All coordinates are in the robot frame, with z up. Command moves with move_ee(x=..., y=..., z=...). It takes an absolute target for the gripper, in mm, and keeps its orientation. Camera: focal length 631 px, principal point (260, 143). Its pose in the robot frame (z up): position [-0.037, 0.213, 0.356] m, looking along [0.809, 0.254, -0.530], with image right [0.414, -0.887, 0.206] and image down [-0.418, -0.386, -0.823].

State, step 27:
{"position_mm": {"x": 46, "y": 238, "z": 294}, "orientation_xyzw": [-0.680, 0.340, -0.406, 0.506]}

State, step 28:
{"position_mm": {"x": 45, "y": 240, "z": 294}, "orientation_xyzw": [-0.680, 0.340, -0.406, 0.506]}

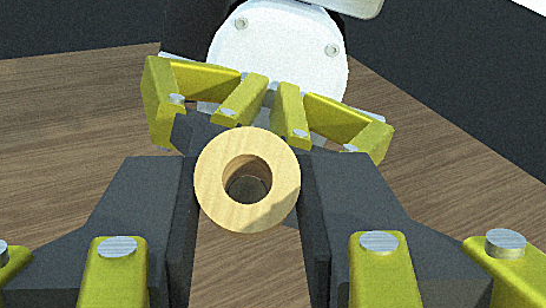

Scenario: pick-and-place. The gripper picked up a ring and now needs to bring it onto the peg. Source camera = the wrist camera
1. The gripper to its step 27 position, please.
move_ee(x=46, y=238, z=294)
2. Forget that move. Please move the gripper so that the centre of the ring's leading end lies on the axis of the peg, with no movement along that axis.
move_ee(x=45, y=240, z=294)
